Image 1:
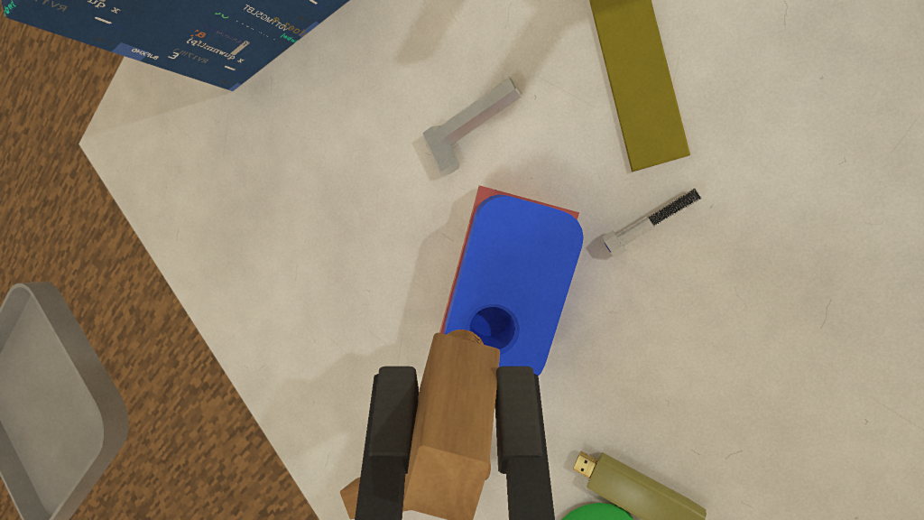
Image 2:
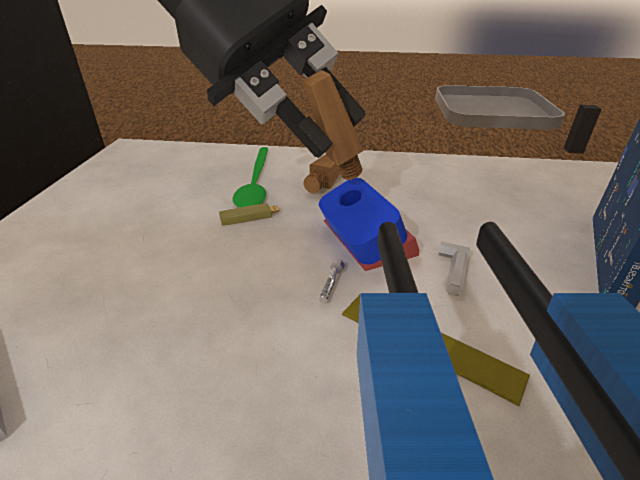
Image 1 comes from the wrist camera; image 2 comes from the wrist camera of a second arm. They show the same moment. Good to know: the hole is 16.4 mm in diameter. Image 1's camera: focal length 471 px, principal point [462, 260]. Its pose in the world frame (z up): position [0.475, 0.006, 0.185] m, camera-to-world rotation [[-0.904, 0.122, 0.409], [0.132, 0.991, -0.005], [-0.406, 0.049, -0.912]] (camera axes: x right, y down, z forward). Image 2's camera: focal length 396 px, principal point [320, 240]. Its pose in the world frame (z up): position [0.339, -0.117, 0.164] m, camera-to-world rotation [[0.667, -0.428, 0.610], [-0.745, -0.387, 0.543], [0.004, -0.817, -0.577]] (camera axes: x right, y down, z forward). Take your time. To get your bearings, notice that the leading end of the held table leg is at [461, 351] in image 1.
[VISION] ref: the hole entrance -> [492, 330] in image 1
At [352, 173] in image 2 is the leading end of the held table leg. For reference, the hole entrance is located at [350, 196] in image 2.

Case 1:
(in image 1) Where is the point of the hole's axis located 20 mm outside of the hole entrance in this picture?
[496, 350]

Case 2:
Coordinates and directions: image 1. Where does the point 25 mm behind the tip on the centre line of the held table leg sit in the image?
[457, 382]

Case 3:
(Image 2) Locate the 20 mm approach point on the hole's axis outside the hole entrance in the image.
[340, 175]

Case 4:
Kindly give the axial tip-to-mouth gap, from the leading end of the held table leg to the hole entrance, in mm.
11.5

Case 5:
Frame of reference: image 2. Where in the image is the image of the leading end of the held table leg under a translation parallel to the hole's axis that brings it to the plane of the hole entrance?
[357, 185]

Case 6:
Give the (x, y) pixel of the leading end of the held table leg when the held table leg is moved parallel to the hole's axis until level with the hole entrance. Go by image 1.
[461, 339]

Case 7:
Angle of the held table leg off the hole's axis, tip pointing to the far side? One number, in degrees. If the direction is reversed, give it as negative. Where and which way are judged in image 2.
-1

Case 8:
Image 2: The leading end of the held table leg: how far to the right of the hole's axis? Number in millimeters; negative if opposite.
+8.0

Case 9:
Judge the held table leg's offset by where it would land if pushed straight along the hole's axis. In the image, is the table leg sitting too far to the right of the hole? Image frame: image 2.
Yes

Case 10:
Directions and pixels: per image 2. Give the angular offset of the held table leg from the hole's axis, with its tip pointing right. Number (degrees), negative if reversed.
-2

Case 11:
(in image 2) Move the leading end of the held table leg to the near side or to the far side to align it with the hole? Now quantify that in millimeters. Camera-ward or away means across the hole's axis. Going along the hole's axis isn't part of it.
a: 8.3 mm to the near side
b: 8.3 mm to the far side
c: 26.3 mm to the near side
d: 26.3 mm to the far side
a

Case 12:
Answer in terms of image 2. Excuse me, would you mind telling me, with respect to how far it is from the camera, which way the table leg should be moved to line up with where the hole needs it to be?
Nearer the camera
